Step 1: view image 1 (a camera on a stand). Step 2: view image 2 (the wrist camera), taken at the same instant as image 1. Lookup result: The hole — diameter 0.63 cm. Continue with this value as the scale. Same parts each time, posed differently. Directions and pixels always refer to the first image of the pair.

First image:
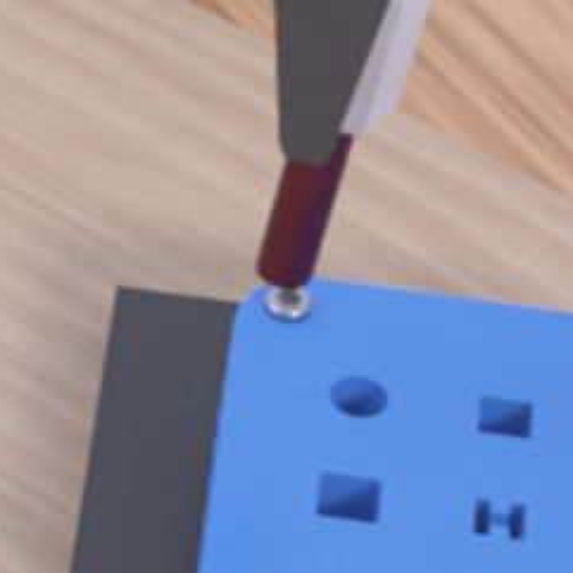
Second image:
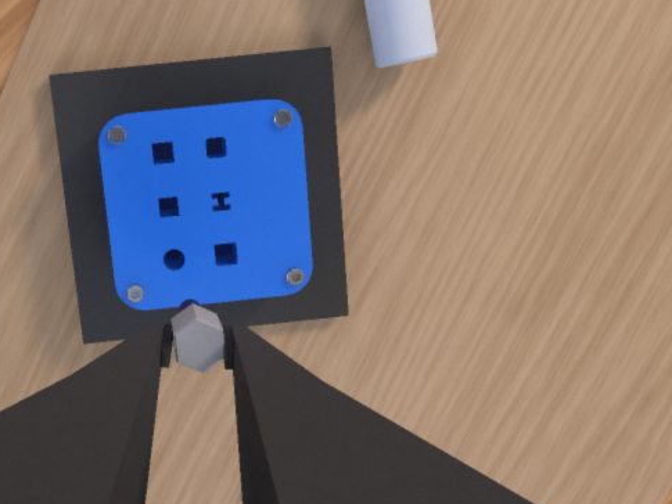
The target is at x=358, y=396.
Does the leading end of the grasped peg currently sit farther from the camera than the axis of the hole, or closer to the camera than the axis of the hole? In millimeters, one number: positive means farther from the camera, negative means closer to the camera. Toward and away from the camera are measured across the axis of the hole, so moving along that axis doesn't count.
-3.4
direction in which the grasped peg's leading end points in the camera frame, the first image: [-0.05, 0.67, 0.74]

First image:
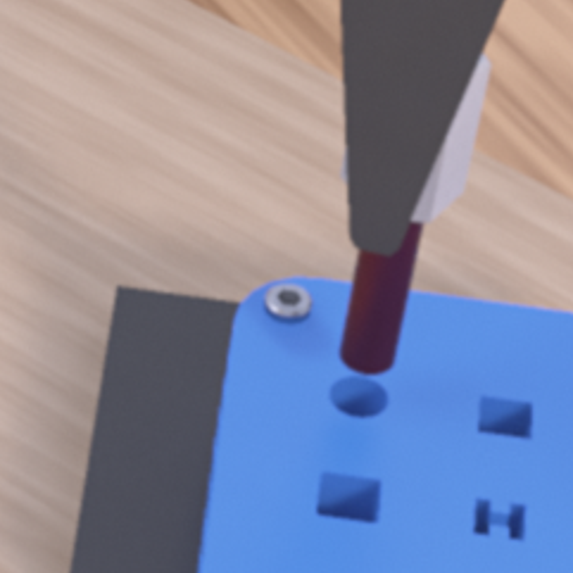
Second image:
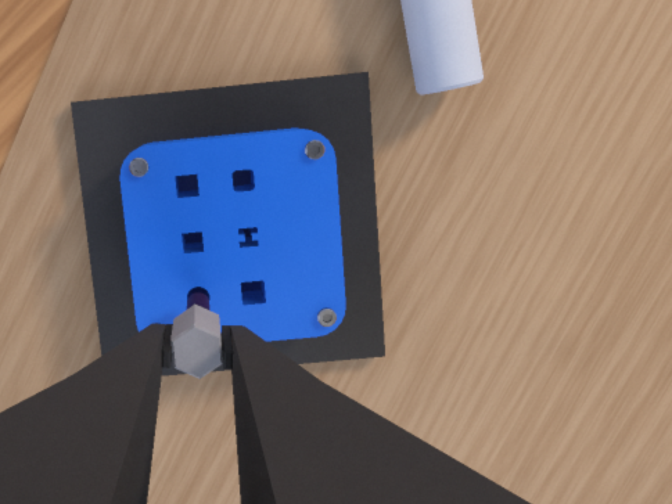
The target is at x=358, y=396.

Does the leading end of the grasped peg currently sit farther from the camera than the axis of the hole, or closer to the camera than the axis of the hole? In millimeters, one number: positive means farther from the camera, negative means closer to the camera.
0.0
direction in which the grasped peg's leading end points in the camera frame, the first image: [0.02, 0.70, 0.72]

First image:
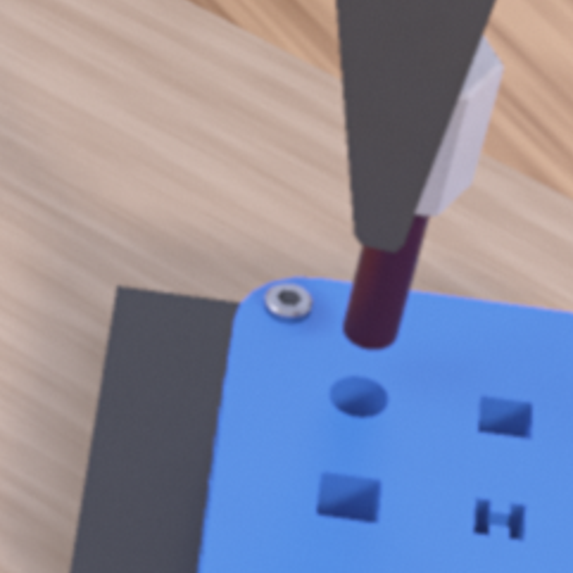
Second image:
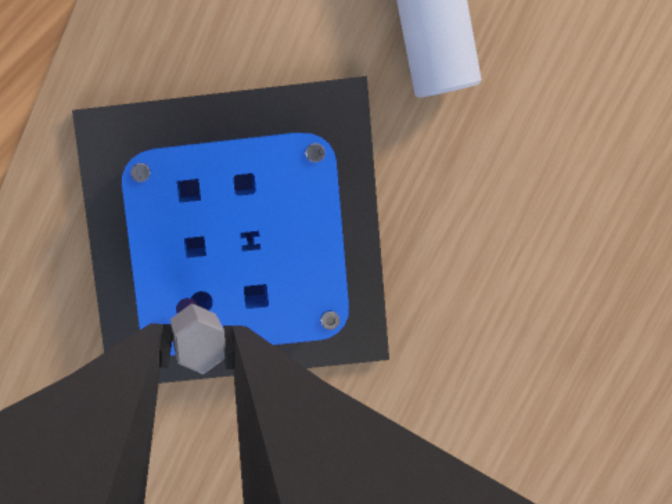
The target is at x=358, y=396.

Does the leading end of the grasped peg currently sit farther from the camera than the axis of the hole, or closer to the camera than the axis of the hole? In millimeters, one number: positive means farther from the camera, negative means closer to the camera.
3.8
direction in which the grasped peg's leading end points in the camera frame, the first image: [0.01, 0.62, 0.78]

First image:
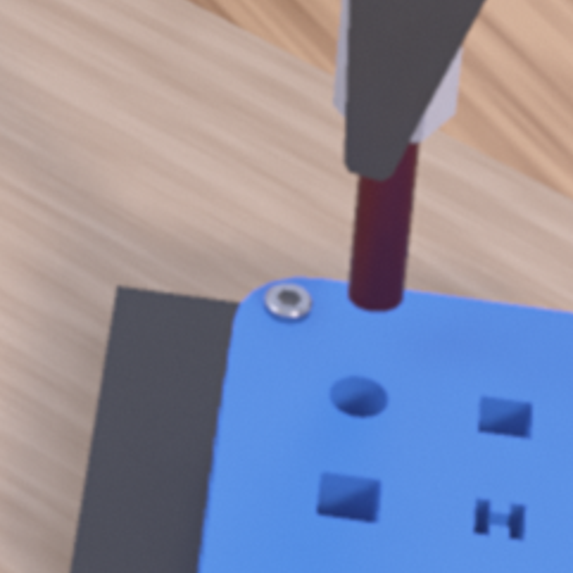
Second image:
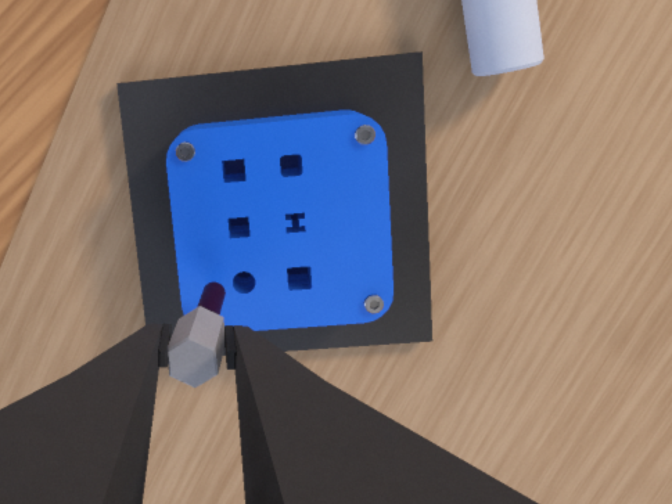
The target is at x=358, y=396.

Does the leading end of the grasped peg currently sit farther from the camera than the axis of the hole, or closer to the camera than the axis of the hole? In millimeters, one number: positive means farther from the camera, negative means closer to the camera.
7.9
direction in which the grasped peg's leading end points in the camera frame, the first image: [0.07, 0.76, 0.65]

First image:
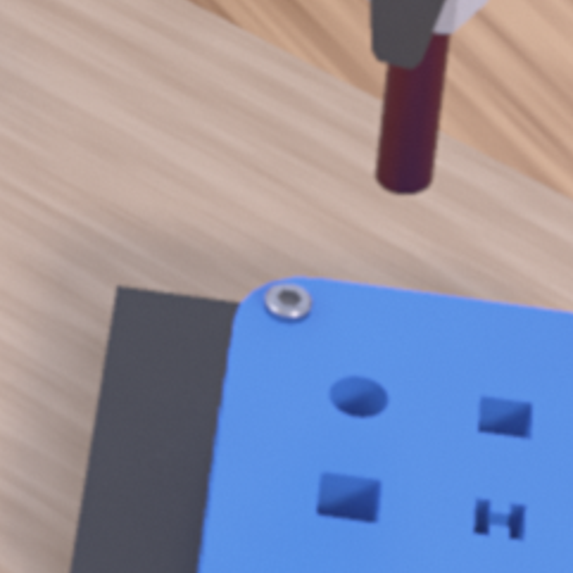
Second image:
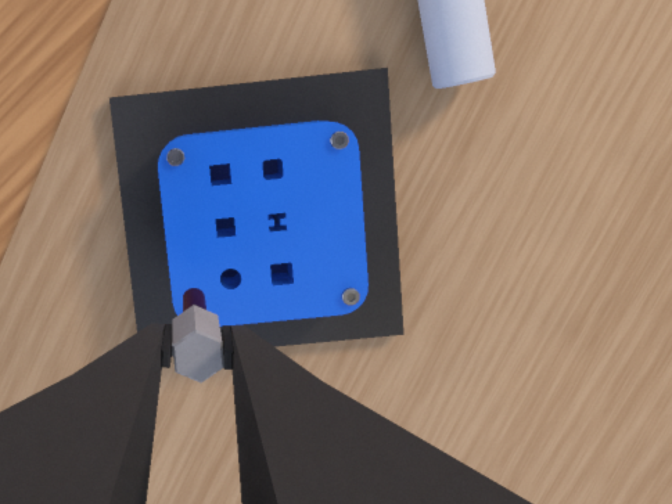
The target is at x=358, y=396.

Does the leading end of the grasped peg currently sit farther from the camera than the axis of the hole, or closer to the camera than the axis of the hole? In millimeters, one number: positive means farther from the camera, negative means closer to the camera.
10.6
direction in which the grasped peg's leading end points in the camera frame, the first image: [0.09, 0.68, 0.72]

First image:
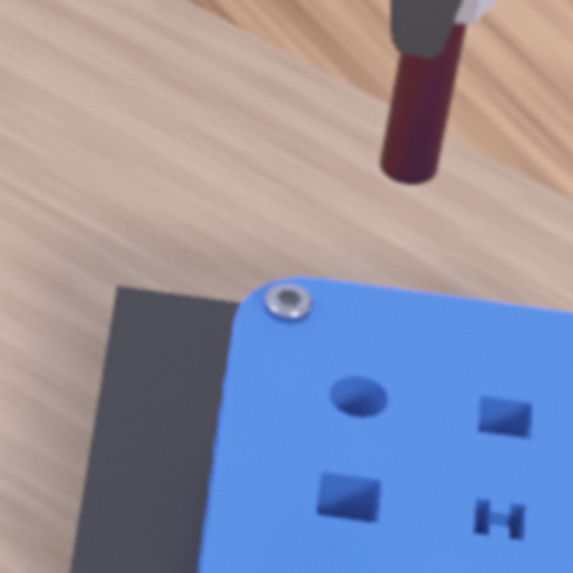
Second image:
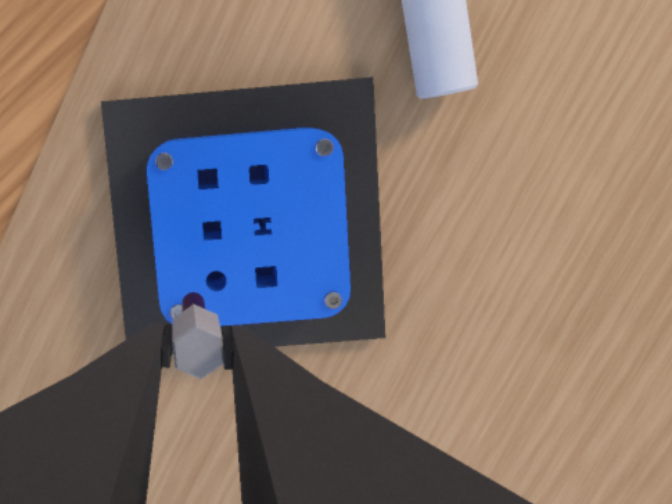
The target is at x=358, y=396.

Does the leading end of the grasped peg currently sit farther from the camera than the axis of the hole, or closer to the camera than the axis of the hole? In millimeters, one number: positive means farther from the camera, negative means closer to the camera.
6.6
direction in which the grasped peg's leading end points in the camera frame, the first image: [0.04, 0.67, 0.74]
